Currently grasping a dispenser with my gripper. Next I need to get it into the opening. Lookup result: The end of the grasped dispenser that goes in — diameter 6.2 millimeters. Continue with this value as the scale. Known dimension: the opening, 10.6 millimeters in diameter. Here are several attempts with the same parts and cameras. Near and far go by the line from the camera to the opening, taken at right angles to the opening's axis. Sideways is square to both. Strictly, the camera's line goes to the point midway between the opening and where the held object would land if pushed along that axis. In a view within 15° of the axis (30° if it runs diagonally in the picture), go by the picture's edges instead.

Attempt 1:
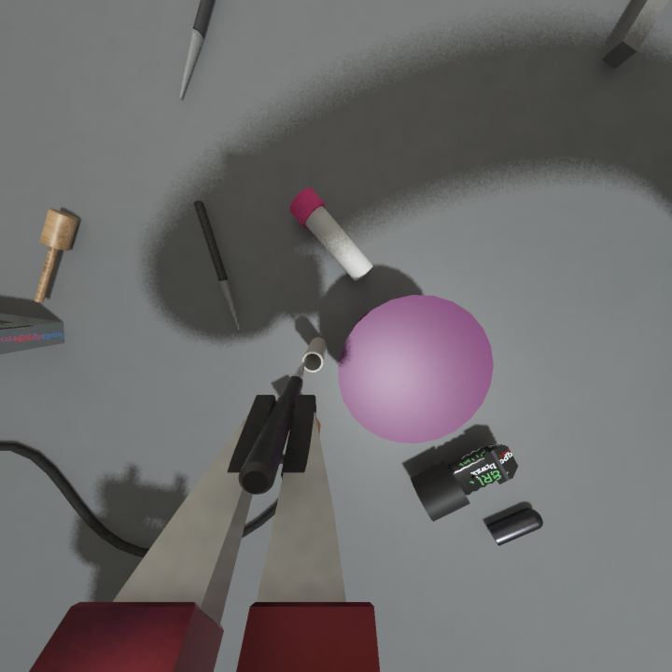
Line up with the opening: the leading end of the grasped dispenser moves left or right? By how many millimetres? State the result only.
Right, 4.7 mm
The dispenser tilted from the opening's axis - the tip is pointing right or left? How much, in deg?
Left, 1°
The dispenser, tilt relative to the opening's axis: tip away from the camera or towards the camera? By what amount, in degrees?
Away, 4°
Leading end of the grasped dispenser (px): x=303, y=362
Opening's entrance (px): x=312, y=362
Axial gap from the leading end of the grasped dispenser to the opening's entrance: 6.0 mm

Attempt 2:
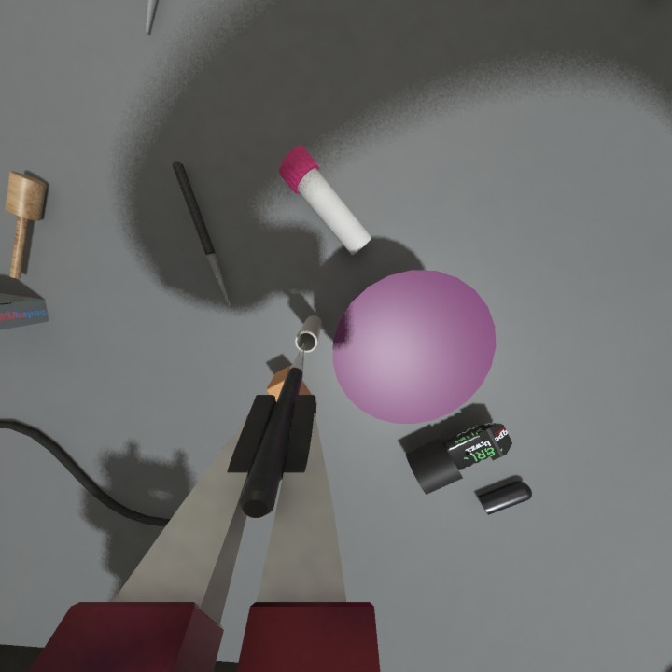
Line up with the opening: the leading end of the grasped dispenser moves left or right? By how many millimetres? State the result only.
Right, 0.4 mm
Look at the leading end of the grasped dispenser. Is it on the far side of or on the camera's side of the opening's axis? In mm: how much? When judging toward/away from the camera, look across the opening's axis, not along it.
Far side, 1.4 mm
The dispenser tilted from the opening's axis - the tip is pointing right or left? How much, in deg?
Left, 2°
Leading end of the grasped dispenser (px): x=304, y=344
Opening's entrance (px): x=306, y=342
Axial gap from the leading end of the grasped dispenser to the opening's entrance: 2.0 mm

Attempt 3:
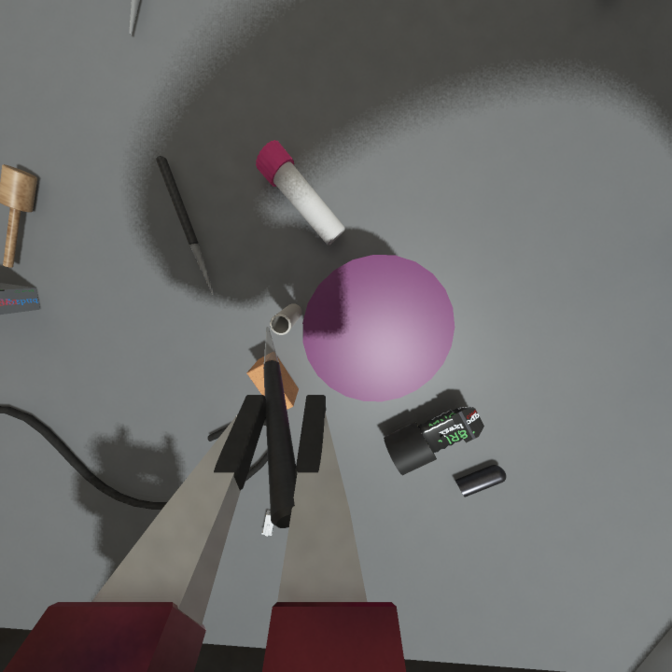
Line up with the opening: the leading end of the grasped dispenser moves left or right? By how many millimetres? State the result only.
Right, 2.9 mm
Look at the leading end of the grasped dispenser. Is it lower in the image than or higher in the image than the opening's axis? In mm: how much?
Higher, 2.3 mm
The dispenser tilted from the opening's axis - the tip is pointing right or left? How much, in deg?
Left, 17°
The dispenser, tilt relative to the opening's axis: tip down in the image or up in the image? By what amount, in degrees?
Up, 11°
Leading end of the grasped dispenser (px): x=267, y=327
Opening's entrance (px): x=280, y=324
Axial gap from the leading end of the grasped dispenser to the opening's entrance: 16.5 mm

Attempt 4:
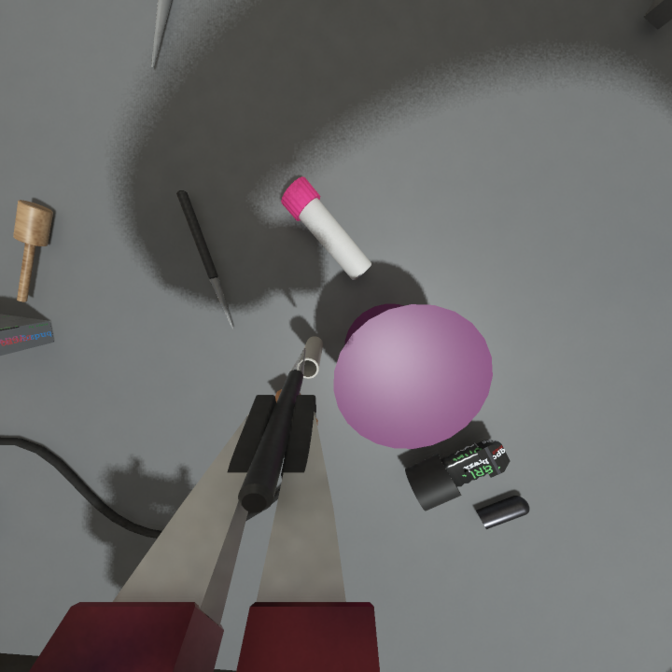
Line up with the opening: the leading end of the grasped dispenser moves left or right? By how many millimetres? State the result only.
Right, 5.2 mm
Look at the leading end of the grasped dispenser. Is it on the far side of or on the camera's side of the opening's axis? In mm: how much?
Camera's side, 11.4 mm
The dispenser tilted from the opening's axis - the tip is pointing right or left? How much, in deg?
Left, 1°
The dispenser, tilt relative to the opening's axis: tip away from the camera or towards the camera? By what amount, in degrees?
Away, 2°
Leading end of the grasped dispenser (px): x=304, y=349
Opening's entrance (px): x=307, y=368
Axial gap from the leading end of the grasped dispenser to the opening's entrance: 0.9 mm

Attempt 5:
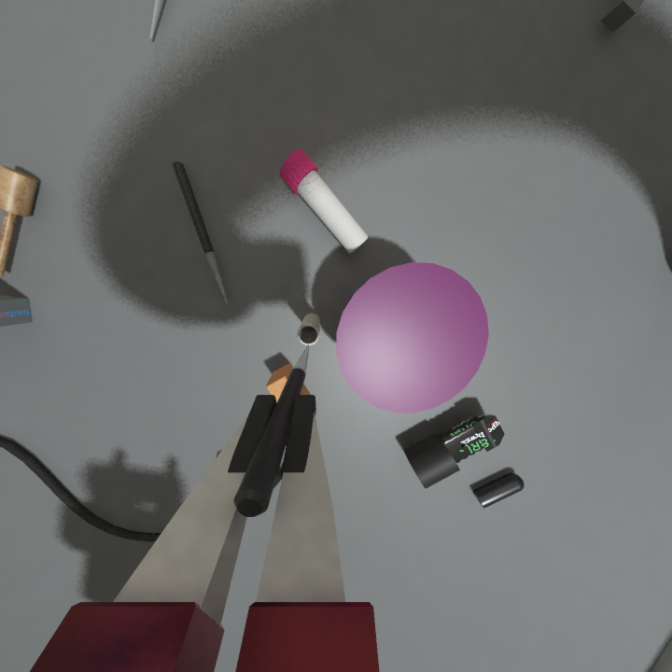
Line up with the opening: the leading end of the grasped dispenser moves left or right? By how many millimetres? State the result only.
Left, 0.2 mm
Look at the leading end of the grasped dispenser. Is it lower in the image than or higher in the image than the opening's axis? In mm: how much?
Lower, 5.0 mm
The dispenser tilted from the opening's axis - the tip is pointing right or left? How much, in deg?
Right, 3°
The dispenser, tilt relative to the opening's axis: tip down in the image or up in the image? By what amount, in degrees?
Up, 3°
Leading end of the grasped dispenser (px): x=308, y=345
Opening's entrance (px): x=308, y=335
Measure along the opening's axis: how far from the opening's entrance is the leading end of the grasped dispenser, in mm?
Unclear from nearly end-on: about 0 to 14 mm. A side view would settle it.

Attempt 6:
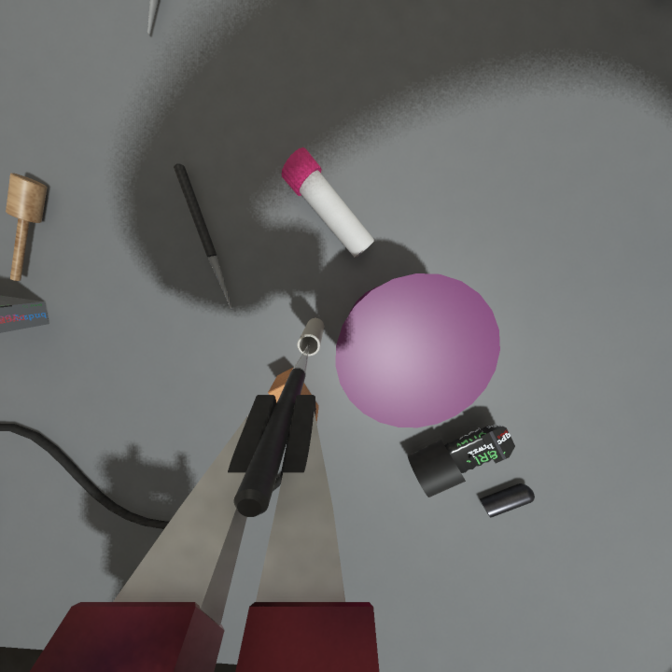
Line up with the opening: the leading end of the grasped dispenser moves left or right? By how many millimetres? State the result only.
0.0 mm
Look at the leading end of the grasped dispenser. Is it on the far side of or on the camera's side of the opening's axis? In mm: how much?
0.0 mm
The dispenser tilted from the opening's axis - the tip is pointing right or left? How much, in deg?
0°
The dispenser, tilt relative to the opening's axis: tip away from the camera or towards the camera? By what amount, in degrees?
0°
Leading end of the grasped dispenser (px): x=308, y=345
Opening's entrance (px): x=308, y=345
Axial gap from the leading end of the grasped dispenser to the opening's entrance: 0.6 mm

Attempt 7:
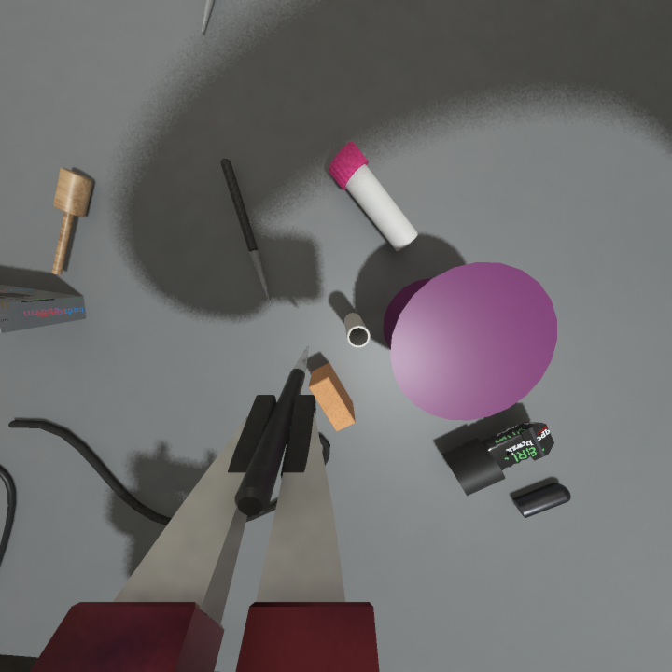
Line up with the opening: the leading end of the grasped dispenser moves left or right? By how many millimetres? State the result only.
Right, 28.5 mm
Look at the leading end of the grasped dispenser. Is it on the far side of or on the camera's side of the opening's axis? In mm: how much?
Far side, 6.9 mm
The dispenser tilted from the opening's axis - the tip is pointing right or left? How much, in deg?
0°
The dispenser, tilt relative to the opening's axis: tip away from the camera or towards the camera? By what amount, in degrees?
Towards, 1°
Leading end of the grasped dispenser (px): x=307, y=346
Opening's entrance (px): x=358, y=336
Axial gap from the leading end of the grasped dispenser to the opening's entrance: 1.0 mm

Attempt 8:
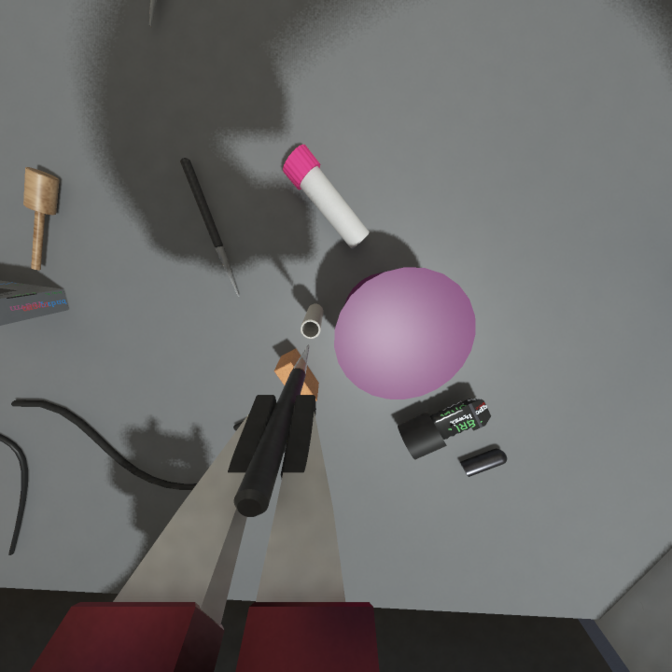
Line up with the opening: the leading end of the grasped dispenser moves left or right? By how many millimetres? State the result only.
Left, 1.4 mm
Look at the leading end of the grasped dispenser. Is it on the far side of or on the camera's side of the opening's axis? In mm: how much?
Far side, 2.2 mm
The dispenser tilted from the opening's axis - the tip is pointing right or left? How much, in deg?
Right, 2°
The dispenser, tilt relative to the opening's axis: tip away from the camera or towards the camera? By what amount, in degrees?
Away, 4°
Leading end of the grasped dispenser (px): x=308, y=345
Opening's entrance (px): x=310, y=329
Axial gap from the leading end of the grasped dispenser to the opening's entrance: 21.0 mm
